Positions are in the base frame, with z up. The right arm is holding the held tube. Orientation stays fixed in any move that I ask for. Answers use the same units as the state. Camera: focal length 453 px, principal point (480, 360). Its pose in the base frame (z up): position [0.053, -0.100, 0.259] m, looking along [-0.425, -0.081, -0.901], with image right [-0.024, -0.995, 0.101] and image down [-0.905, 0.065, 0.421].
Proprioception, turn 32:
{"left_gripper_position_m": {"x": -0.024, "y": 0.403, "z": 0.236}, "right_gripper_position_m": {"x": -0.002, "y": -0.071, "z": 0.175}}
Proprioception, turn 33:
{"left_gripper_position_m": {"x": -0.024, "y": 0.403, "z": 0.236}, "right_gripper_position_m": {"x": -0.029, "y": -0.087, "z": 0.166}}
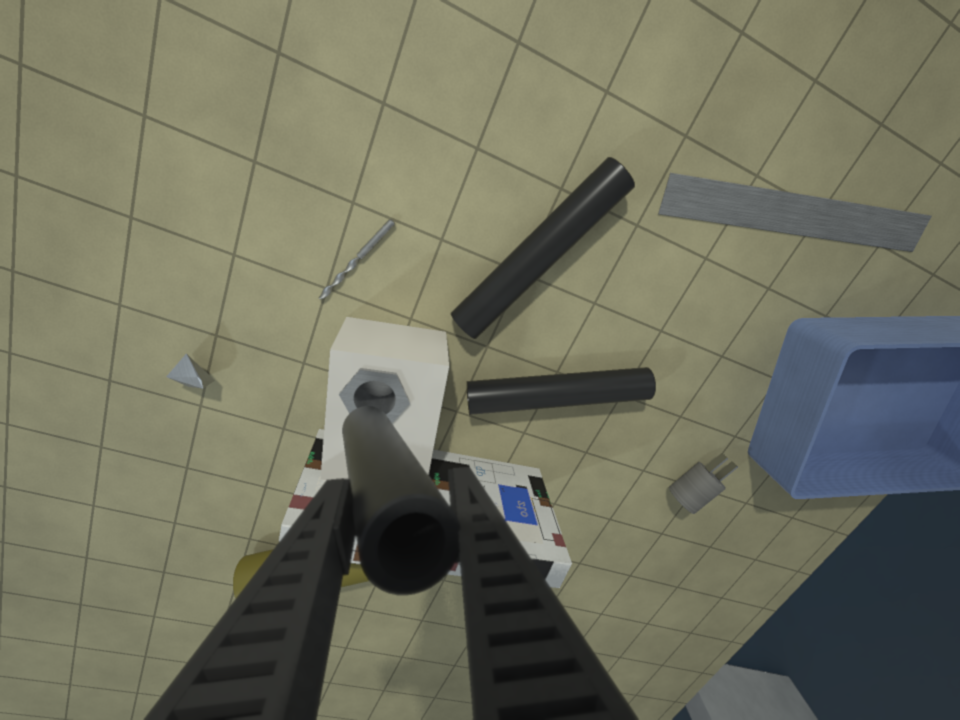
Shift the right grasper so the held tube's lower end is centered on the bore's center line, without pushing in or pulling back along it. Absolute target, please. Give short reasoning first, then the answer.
Now at {"x": -0.029, "y": -0.087, "z": 0.166}
Move by {"x": -0.002, "y": 0.000, "z": 0.000}
x: -0.029 - 0.002 = -0.031
y: -0.087 + 0.000 = -0.087
z: 0.166 + 0.000 = 0.166
Final answer: {"x": -0.031, "y": -0.087, "z": 0.166}
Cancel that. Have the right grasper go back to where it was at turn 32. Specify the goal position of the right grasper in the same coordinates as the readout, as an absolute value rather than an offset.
{"x": -0.002, "y": -0.071, "z": 0.175}
